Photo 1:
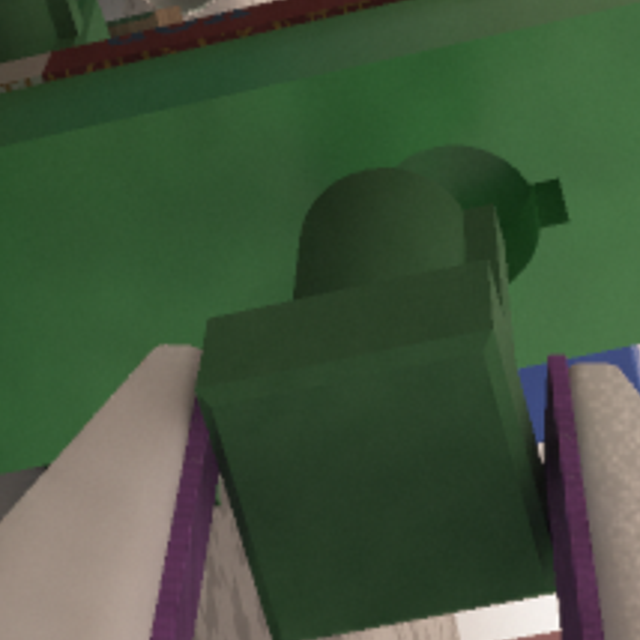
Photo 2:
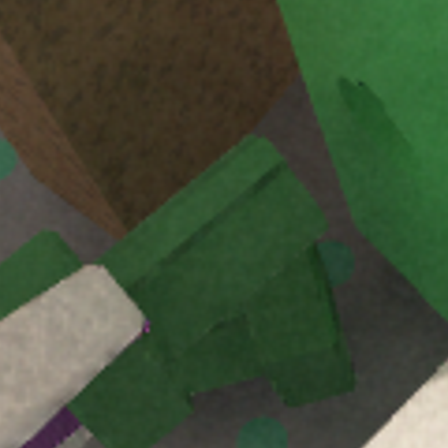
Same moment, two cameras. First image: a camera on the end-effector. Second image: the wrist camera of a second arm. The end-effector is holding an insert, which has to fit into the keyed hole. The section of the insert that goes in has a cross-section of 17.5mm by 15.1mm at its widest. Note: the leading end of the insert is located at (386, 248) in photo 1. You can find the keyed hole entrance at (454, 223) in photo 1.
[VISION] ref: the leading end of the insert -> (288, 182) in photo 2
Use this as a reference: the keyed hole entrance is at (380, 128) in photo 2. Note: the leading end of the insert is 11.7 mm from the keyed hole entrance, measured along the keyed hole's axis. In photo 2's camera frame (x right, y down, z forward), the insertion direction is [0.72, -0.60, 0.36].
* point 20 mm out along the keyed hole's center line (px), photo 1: (459, 332)
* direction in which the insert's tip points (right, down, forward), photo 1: [0.07, -0.26, 0.96]
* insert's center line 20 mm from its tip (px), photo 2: (162, 287)
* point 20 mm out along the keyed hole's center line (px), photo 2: (252, 235)
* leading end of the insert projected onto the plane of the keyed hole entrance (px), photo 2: (360, 122)
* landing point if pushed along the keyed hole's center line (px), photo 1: (387, 189)
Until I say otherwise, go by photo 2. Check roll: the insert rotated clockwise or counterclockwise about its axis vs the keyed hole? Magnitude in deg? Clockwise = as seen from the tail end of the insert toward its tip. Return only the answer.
0 degrees
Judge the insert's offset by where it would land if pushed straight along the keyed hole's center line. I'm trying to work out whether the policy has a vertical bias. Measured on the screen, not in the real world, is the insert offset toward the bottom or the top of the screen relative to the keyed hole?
Top
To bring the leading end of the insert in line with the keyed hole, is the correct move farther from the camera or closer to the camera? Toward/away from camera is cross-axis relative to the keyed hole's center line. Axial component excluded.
closer
